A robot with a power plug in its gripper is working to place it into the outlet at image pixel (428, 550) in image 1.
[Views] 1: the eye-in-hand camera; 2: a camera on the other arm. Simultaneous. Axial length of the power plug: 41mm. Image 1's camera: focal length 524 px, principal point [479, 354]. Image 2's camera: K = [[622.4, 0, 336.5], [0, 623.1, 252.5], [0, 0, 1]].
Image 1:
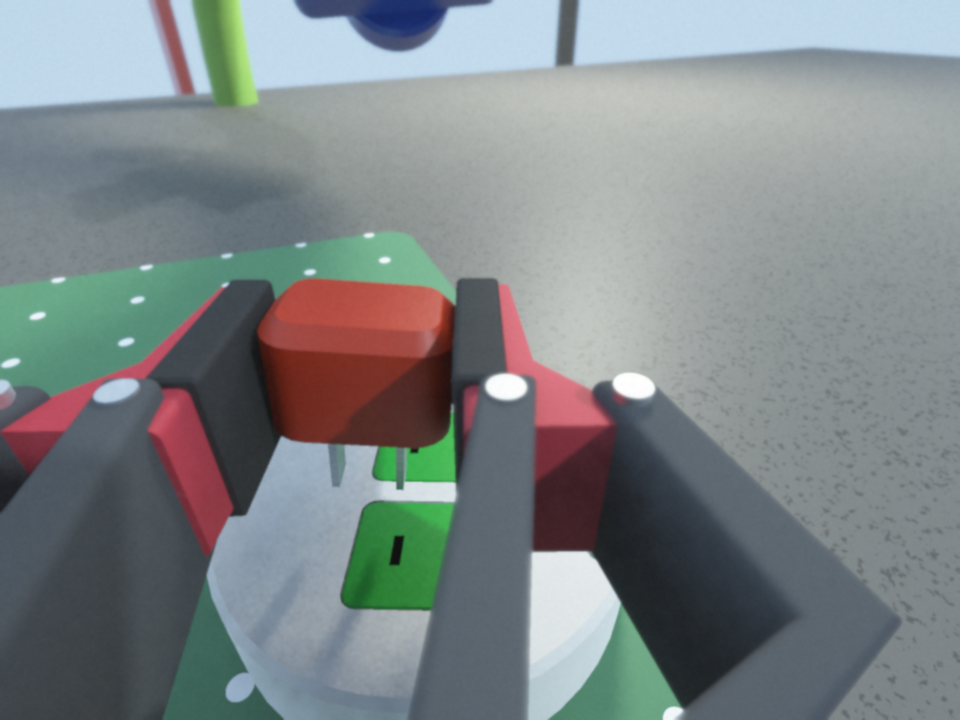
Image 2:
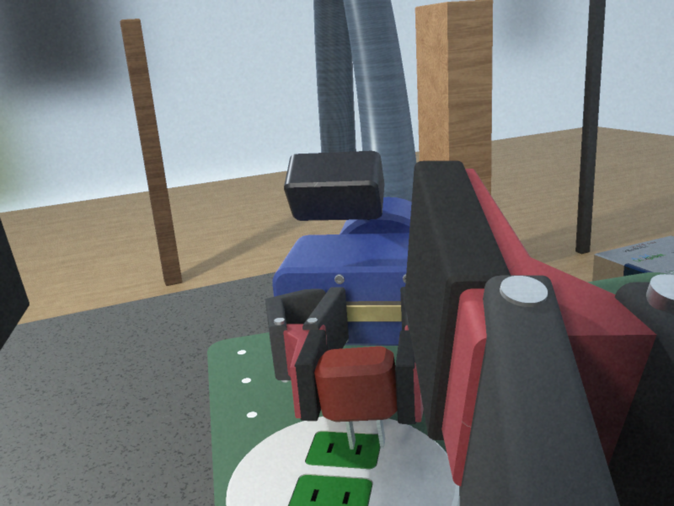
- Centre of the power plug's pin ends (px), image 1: [370, 477]
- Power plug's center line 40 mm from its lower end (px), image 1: [363, 308]
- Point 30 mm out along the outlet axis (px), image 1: [418, 440]
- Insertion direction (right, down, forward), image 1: [0.00, 0.83, 0.56]
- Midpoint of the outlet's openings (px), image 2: [344, 448]
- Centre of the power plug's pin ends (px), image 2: [367, 444]
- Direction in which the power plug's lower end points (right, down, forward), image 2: [0.16, 0.94, 0.30]
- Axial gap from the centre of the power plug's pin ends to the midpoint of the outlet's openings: 10.1 mm
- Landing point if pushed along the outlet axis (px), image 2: [369, 464]
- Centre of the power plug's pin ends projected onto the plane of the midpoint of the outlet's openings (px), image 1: [376, 510]

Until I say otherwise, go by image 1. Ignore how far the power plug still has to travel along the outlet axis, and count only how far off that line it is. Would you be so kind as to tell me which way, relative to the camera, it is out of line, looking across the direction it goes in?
Away from the camera

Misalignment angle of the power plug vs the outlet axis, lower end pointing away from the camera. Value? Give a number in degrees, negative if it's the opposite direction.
1

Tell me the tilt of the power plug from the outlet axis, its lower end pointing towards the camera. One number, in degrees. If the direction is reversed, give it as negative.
-1

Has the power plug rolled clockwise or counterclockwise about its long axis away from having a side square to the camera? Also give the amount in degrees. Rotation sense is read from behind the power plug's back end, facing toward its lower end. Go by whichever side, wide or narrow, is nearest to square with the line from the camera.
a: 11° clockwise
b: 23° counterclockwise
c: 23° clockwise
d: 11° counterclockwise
a

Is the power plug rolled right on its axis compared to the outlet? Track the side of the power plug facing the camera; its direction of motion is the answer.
Yes

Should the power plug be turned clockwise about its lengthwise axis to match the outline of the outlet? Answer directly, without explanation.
Yes

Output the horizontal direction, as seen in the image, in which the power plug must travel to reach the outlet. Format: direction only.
right

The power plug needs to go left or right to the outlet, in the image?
Right

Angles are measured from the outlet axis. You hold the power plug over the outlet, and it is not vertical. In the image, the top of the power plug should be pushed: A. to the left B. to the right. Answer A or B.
A

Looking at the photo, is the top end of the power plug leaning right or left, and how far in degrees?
Right, 5°

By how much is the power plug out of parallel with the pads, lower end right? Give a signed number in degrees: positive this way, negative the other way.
-5
